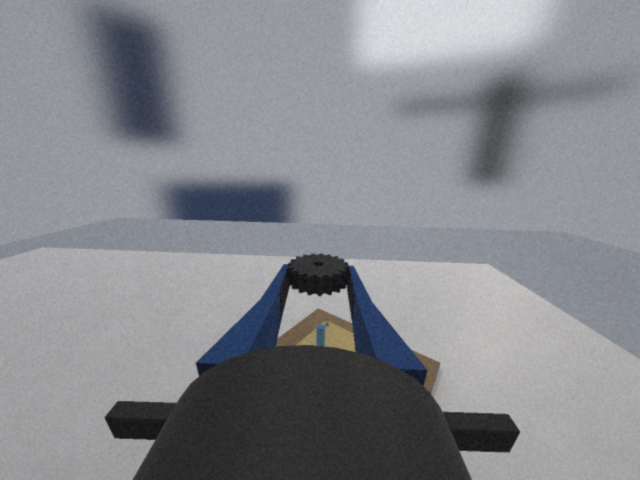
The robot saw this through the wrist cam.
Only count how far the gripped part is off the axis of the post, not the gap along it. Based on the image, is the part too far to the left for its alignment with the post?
Yes
